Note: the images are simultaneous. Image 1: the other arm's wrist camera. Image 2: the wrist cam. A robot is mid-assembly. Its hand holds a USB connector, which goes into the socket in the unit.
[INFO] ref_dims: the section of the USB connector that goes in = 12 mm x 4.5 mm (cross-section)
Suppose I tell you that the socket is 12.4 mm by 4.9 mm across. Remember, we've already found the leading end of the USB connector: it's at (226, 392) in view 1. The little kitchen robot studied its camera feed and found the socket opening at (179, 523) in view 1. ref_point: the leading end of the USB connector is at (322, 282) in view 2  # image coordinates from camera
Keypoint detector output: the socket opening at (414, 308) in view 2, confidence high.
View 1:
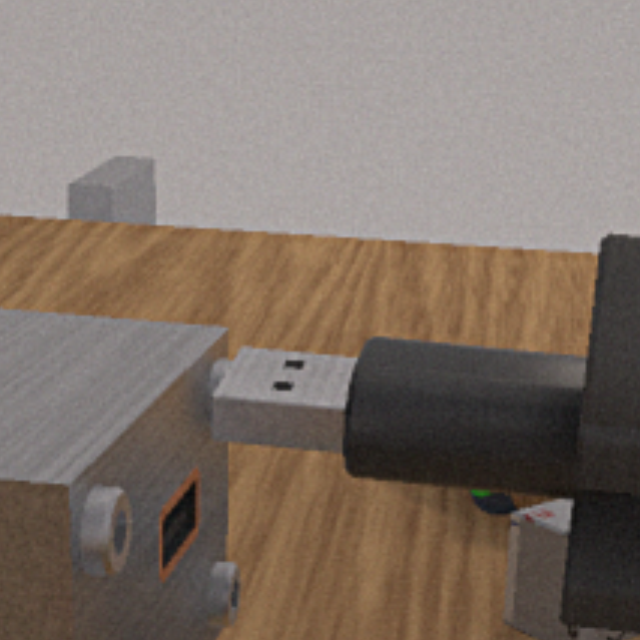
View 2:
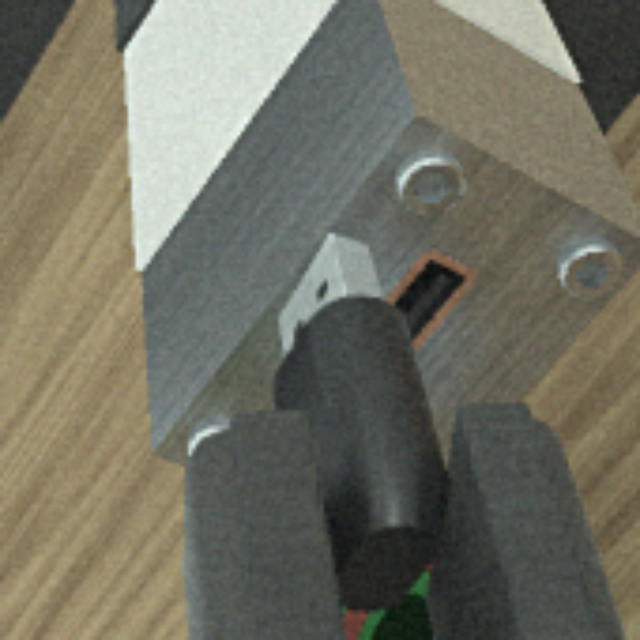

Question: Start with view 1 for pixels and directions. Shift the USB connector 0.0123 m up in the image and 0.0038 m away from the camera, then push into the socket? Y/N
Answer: No. That move goes the wrong way. Roll the USB connector 7 degrees clockwise, as seen from its rear end. Move the USB connector 0.0123 m down in the image and 0.0038 m away from the camera. Then push it straight in.
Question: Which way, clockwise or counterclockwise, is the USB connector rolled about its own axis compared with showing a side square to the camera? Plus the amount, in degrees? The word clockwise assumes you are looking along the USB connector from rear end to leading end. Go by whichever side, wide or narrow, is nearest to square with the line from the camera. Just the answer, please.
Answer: counterclockwise, 23 degrees
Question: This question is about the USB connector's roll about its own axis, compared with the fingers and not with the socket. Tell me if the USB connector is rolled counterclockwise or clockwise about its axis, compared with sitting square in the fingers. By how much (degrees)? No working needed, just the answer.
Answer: clockwise, 24 degrees
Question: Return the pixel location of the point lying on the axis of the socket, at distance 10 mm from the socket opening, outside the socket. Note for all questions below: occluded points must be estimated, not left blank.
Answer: (285, 532)
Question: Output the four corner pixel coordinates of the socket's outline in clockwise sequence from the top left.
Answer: (196, 477), (196, 525), (162, 571), (161, 520)
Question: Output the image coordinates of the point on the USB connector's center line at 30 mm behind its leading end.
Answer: (556, 425)
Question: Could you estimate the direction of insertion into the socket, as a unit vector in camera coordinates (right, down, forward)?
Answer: [-0.99, -0.09, 0.08]
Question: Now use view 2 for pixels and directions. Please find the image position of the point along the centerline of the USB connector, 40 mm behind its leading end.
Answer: (383, 569)
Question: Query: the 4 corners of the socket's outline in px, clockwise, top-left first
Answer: (430, 258), (467, 277), (399, 357), (363, 340)
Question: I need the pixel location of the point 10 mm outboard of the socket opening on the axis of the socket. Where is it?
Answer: (430, 368)
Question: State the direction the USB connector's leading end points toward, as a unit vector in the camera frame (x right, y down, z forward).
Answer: [-0.05, -0.64, 0.77]
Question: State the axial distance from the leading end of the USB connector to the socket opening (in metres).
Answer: 0.0043 m
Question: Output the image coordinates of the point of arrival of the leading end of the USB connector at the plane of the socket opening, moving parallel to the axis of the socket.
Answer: (317, 258)
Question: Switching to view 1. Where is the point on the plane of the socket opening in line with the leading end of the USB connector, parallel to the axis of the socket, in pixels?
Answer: (180, 388)
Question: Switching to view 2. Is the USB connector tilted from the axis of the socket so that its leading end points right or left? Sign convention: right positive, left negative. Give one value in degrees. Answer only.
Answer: -1
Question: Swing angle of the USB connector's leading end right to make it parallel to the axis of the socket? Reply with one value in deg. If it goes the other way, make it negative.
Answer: 1
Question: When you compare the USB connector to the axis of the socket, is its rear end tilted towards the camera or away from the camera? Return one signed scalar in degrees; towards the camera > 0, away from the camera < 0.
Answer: -1
